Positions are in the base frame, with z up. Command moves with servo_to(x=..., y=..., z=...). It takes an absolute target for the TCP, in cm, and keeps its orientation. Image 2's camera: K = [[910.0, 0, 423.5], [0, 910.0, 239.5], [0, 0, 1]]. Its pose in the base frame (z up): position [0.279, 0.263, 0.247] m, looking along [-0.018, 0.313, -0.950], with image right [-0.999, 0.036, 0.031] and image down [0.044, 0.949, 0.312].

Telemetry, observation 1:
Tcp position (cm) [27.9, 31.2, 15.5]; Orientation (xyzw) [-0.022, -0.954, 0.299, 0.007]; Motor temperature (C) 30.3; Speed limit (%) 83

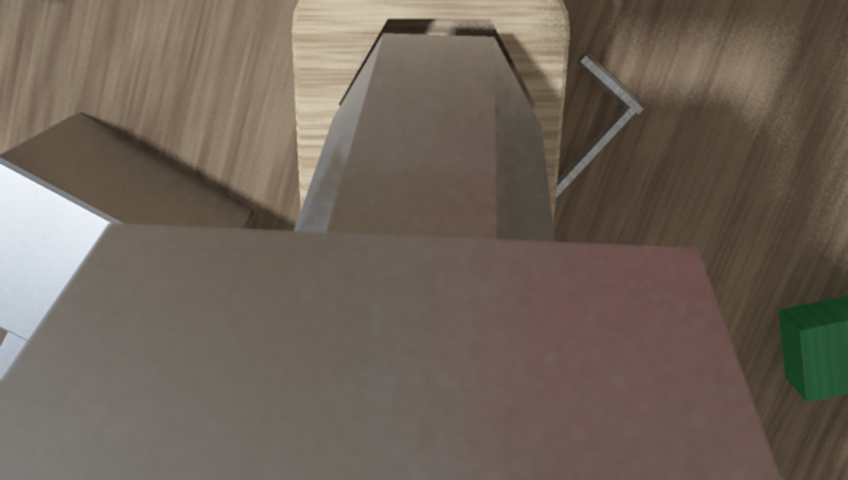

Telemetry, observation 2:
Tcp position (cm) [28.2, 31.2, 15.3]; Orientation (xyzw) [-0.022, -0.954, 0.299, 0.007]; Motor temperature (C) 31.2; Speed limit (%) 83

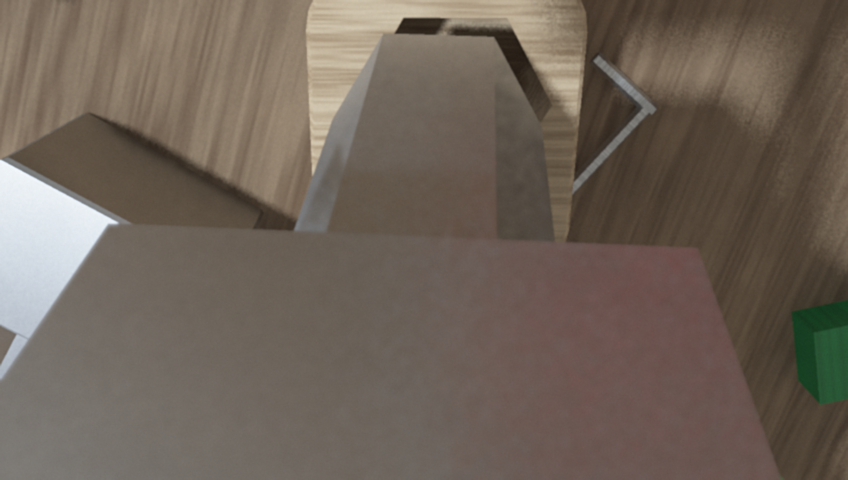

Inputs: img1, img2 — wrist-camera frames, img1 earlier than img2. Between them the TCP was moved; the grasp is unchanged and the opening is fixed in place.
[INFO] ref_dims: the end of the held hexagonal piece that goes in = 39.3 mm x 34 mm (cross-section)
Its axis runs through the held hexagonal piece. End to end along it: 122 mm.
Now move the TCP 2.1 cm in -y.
servo_to(x=28.2, y=29.1, z=15.3)
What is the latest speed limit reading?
83%
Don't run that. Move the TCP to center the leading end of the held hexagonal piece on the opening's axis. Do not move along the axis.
servo_to(x=27.8, y=31.2, z=15.3)
